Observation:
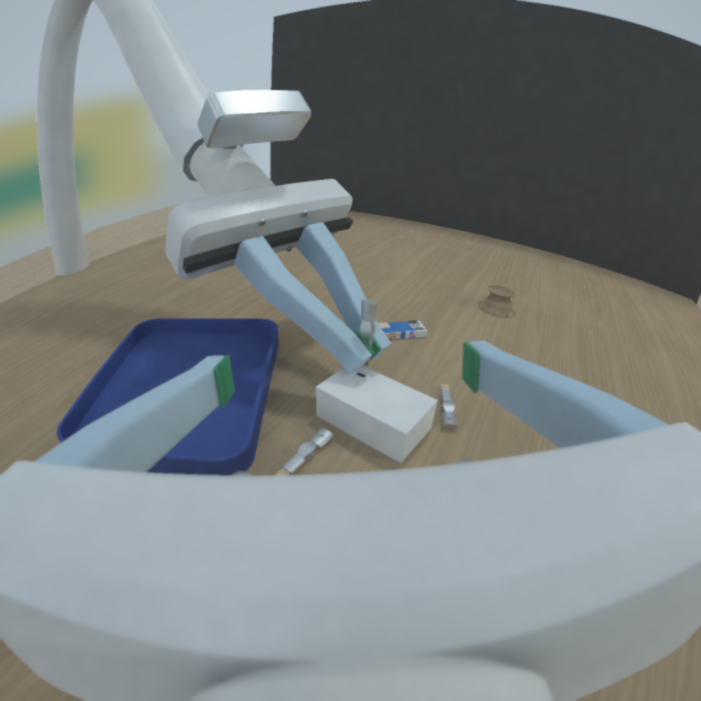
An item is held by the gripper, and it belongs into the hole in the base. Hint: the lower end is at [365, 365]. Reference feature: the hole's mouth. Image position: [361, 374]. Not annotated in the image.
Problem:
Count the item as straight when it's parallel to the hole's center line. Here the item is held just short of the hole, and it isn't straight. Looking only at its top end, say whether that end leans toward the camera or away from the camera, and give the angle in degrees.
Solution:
Away from the camera, 2°

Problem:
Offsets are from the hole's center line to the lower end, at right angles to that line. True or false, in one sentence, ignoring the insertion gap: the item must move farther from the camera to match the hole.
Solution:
False, it must not move farther from the camera.

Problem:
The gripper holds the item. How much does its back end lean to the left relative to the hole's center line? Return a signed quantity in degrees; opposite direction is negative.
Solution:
+1

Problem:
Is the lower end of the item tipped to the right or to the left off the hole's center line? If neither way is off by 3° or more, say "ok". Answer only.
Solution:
ok

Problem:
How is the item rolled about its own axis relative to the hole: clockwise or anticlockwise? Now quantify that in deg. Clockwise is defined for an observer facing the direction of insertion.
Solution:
Hard to tell from this view: probably between 1° anticlockwise and 46° anticlockwise. A closer look or another angle would help.

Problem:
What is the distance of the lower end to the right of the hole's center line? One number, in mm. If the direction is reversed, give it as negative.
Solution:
+2.1

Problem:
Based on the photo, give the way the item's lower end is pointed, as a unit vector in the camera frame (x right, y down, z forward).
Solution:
[-0.03, 0.87, 0.49]

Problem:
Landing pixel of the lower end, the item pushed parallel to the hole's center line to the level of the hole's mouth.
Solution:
[365, 367]
